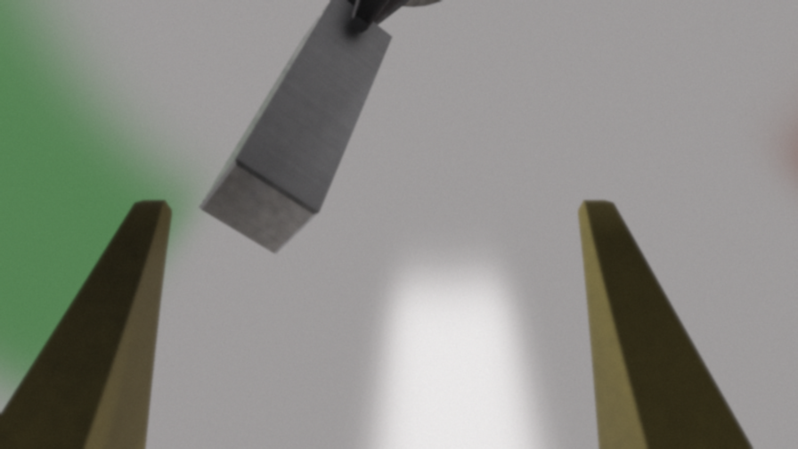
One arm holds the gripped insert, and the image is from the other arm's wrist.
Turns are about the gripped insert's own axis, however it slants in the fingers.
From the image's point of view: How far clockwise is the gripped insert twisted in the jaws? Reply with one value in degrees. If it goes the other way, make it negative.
4

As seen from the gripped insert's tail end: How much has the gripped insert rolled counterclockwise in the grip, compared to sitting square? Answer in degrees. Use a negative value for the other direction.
4

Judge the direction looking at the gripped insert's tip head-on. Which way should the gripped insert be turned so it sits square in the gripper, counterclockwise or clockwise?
counterclockwise

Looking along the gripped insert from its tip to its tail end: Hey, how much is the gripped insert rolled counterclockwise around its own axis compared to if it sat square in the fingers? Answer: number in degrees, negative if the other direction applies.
-4
